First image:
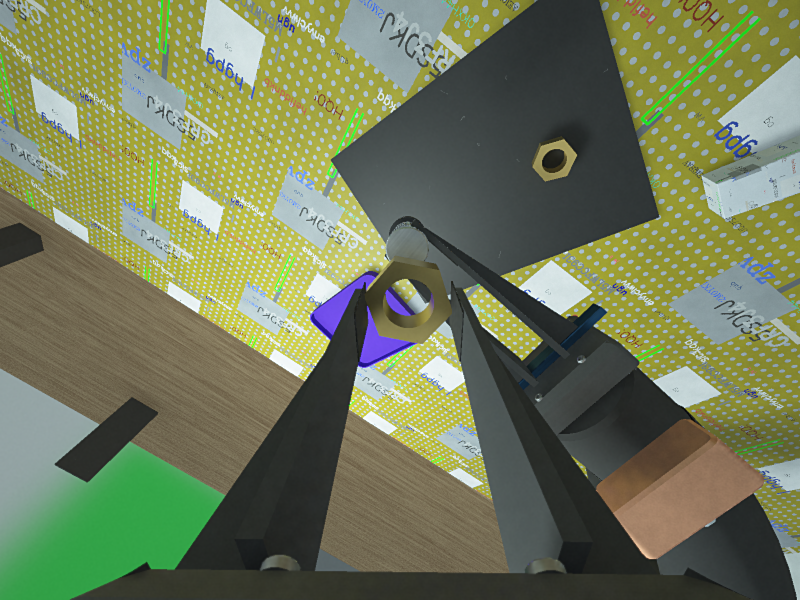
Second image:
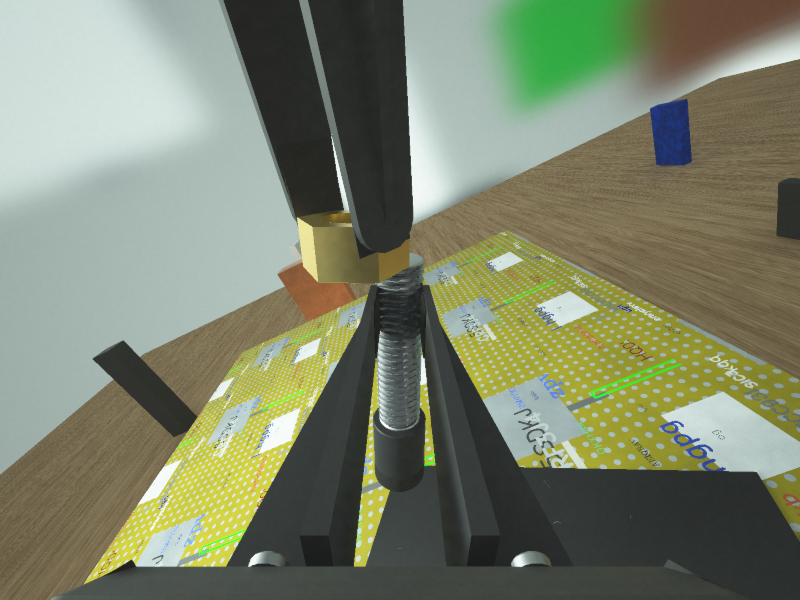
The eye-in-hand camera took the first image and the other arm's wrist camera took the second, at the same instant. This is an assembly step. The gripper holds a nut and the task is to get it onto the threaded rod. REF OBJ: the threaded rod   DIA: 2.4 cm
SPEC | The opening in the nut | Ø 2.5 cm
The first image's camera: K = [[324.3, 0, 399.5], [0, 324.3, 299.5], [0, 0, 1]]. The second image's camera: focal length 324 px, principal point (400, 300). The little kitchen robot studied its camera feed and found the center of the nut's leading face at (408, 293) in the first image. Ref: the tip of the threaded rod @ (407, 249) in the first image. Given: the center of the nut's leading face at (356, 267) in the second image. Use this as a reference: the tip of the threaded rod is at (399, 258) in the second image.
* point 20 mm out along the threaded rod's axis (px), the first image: (406, 253)
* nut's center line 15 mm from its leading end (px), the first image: (408, 301)
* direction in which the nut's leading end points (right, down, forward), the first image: [0.03, -0.26, 0.96]
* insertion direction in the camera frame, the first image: [0.03, -0.26, 0.96]
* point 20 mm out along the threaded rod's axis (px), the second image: (399, 214)
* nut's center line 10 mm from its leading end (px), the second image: (354, 243)
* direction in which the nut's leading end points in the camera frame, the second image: [0.00, 0.92, 0.40]
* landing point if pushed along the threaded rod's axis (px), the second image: (356, 269)
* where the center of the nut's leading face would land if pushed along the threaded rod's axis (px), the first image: (408, 293)
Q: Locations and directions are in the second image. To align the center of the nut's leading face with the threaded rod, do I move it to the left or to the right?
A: right
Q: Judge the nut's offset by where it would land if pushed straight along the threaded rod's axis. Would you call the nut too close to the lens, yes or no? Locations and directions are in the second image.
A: Yes
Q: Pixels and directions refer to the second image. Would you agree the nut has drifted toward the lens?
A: Yes
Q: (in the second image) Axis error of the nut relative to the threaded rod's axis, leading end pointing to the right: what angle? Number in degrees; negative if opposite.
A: 0
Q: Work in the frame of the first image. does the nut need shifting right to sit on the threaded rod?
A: no
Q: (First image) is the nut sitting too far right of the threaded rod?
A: yes
